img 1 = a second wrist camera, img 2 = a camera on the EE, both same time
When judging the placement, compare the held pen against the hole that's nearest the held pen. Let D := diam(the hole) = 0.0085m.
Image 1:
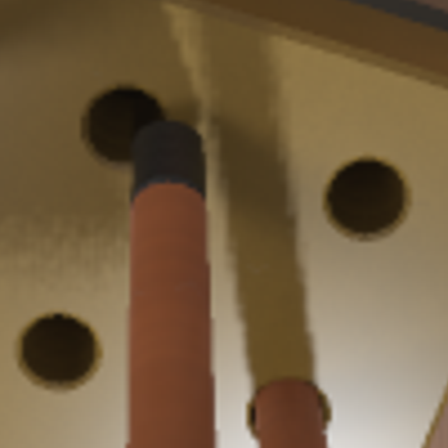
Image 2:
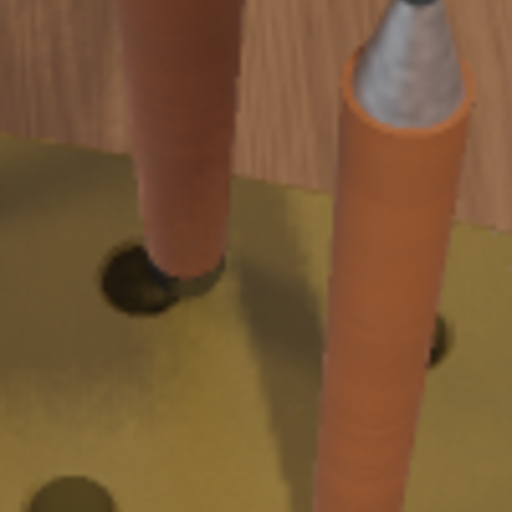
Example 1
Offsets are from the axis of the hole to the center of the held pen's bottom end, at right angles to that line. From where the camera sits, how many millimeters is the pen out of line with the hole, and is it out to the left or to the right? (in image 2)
4.4 mm, to the right

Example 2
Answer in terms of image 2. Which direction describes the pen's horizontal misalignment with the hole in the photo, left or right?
Right

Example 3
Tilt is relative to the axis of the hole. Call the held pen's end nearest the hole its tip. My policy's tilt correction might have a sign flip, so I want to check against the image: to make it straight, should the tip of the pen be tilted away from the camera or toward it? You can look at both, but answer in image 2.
The tip should be tilted toward the camera.

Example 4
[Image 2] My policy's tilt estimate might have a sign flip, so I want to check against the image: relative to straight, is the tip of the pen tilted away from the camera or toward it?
The tip is tilted away from the camera.

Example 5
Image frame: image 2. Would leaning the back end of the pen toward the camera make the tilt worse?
Yes

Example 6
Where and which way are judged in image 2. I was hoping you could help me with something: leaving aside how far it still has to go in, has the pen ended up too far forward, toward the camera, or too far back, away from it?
forward
